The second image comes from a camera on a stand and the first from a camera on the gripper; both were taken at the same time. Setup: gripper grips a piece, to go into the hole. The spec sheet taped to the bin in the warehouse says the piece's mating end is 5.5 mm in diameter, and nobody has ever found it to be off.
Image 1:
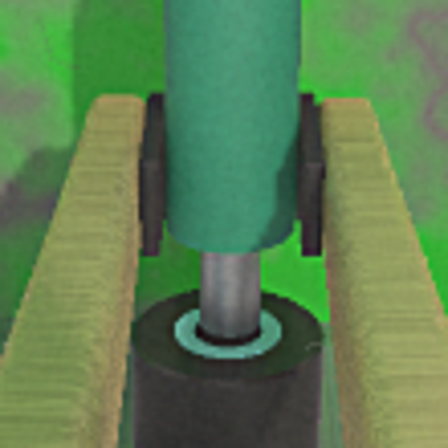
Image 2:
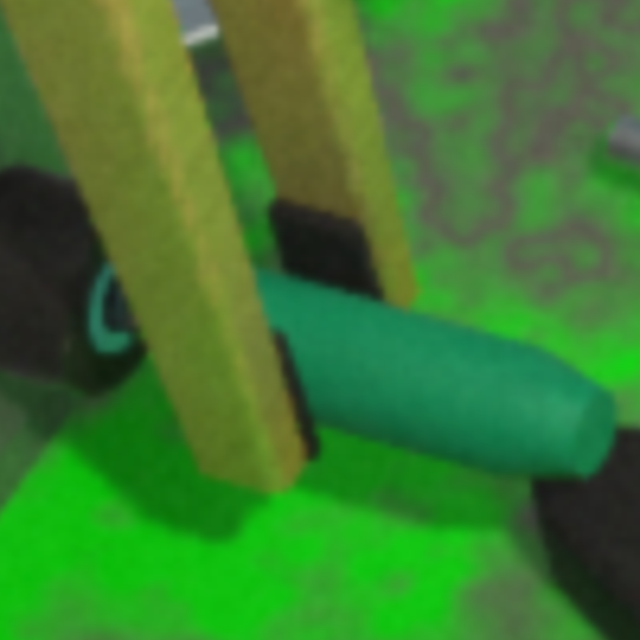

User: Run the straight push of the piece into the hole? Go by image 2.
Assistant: Yes. It's lined up and straight, so guide it straight in.

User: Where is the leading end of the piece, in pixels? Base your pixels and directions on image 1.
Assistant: (229, 329)

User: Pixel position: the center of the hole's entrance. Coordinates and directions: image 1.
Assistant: (227, 330)

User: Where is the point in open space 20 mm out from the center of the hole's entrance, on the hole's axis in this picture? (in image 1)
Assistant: (230, 131)

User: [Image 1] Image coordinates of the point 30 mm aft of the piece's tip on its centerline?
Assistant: (232, 22)

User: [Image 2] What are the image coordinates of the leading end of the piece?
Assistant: (121, 299)

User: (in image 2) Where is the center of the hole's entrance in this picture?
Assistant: (121, 298)

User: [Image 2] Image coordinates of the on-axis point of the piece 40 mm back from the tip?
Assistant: (536, 416)

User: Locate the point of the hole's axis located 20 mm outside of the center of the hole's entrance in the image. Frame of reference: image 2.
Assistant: (327, 357)

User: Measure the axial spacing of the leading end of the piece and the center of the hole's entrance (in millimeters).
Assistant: 0 mm

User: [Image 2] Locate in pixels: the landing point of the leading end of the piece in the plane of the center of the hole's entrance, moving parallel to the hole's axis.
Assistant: (120, 299)

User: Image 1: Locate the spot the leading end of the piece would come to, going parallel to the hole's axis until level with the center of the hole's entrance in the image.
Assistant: (229, 331)
